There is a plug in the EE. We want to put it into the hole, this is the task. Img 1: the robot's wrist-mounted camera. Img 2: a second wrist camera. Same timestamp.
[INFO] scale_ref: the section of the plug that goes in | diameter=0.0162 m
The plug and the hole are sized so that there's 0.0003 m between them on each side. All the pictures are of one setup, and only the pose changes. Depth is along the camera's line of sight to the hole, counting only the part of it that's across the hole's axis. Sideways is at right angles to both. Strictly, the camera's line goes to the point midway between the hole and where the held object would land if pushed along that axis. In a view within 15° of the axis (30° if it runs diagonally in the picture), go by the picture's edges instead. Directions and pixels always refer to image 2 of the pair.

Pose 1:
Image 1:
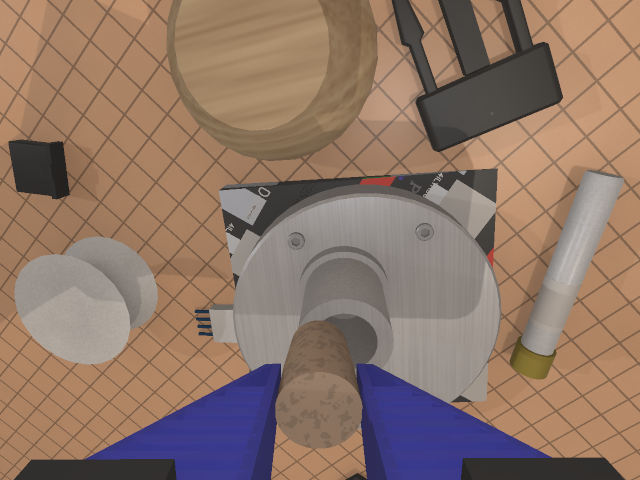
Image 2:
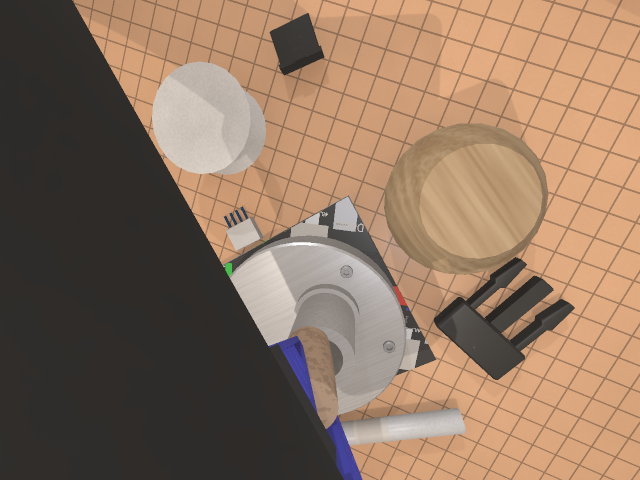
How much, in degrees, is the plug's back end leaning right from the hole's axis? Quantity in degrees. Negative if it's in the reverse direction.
+6.0

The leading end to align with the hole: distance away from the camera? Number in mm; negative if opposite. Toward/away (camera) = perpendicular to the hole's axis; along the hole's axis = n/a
+5.1
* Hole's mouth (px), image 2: (318, 359)
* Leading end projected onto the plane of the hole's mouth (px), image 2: (309, 343)
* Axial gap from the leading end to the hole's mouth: 0.9 mm

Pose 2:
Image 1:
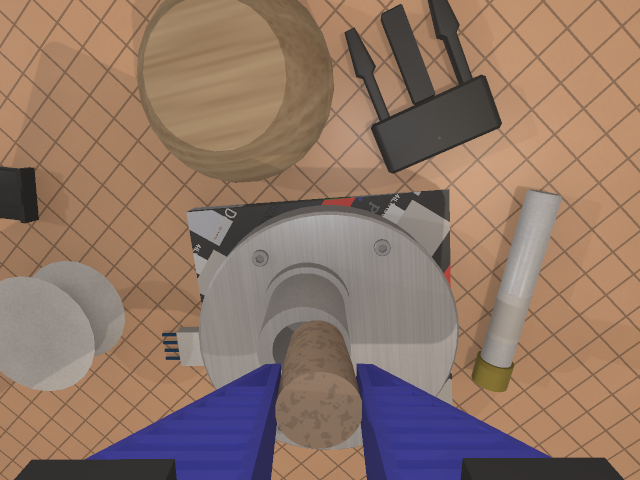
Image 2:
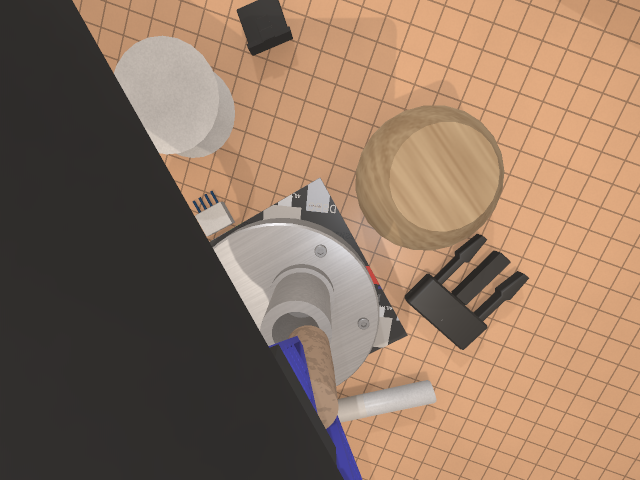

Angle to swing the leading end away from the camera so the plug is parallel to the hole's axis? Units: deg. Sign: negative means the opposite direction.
+0.8

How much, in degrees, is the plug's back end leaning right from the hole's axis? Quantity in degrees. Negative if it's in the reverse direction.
+0.5

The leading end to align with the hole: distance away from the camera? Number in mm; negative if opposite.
-1.3
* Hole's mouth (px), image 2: (296, 333)
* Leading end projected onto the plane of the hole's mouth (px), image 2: (308, 338)
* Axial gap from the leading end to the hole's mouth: 3.1 mm

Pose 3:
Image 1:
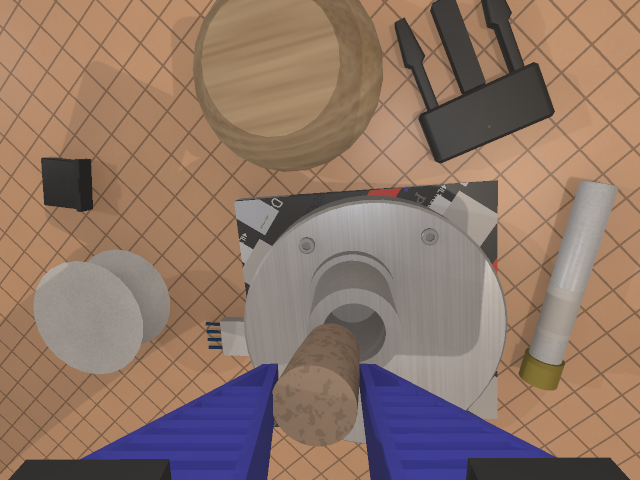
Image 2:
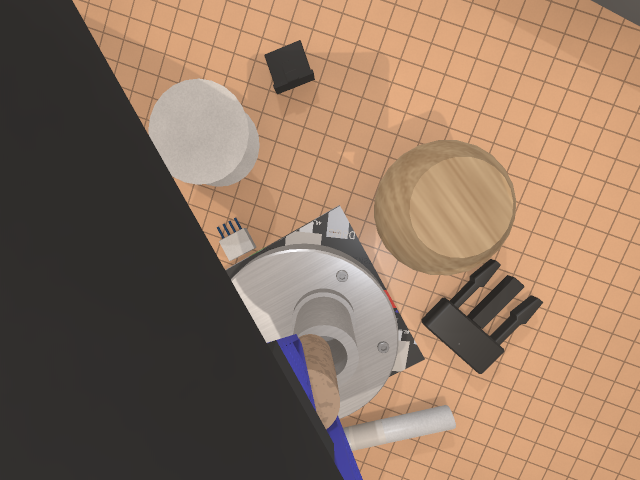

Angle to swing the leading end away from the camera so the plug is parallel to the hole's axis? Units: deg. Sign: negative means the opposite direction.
-6.3

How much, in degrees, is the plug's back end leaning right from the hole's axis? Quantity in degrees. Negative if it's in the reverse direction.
-0.3

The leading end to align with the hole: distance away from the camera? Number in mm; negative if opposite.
+4.0
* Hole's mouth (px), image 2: (323, 357)
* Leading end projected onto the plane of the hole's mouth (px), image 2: (310, 347)
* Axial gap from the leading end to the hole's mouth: 4.6 mm

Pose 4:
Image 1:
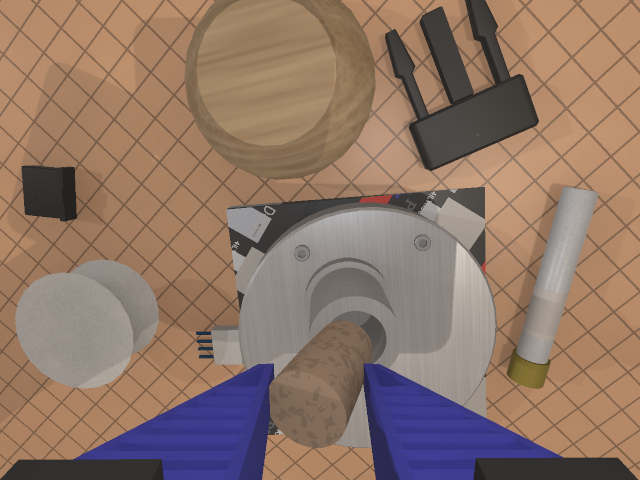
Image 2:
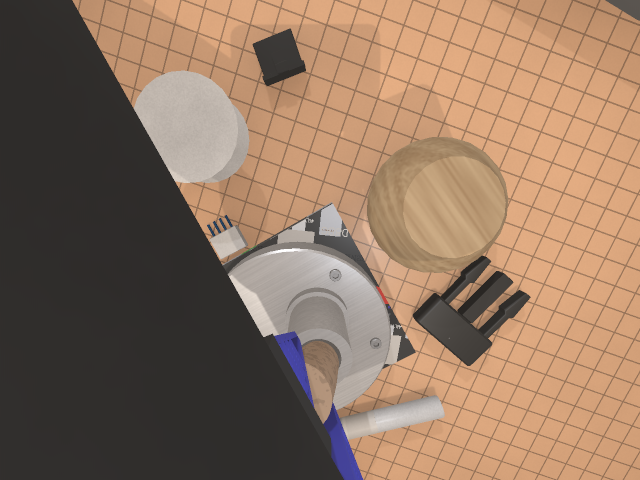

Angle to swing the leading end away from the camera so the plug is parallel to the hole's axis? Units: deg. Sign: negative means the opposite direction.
-18.2

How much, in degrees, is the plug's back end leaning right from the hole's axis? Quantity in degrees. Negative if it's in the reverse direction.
-11.5

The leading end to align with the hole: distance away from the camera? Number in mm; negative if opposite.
+3.2
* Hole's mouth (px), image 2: (318, 359)
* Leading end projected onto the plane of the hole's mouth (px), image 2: (318, 351)
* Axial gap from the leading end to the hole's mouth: 5.8 mm

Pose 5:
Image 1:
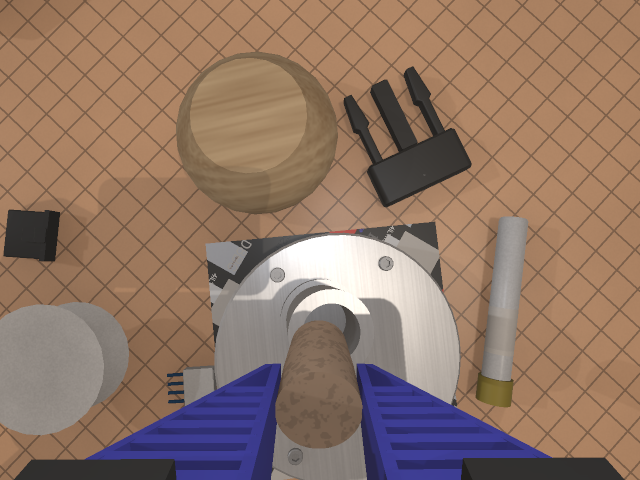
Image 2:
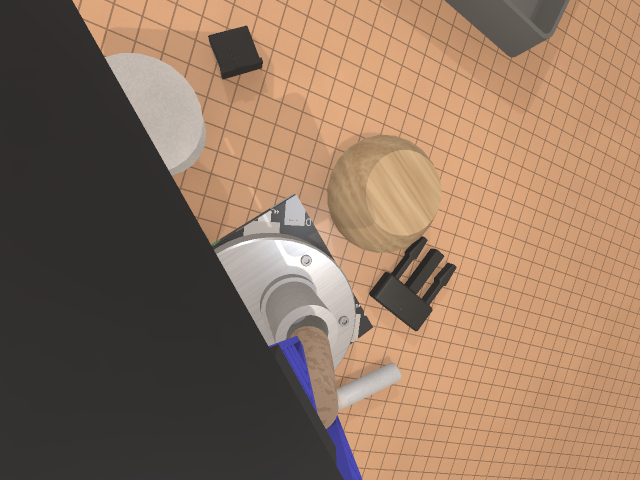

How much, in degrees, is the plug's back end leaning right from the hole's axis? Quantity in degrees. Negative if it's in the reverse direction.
-17.6

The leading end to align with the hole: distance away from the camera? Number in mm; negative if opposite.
+4.9
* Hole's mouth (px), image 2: (307, 335)
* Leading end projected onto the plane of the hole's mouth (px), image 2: (299, 327)
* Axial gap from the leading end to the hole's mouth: 12.6 mm
